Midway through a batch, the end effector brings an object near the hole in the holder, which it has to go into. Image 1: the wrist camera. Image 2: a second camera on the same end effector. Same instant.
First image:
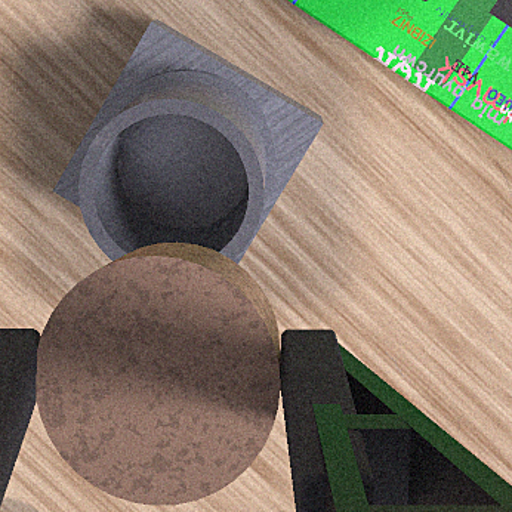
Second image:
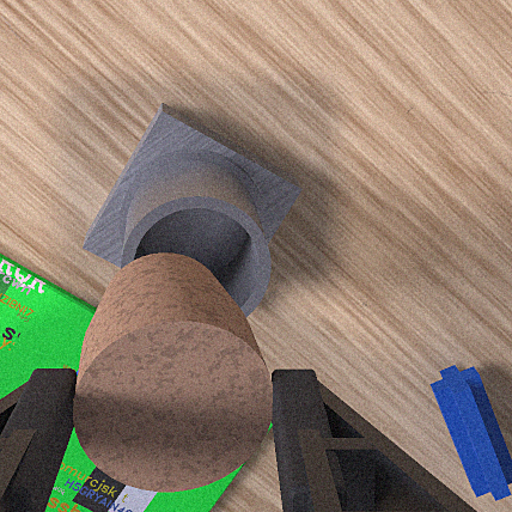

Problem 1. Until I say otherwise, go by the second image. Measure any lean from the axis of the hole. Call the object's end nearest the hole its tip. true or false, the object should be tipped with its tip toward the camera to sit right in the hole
false

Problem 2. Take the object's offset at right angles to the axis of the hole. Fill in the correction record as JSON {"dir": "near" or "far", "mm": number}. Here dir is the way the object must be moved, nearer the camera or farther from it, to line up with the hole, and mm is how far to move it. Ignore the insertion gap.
{"dir": "far", "mm": 10}

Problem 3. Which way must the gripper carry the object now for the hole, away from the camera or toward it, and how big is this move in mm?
Away from the camera, 10 mm.

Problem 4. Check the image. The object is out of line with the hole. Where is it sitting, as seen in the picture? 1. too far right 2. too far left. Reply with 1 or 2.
2

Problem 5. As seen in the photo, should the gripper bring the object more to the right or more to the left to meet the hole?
It should bring it more to the right.

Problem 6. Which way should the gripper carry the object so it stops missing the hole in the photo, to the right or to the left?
It should carry it to the right.

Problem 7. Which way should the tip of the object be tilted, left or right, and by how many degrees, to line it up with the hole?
Right, 3 degrees

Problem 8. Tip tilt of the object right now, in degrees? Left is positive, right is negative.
+3°
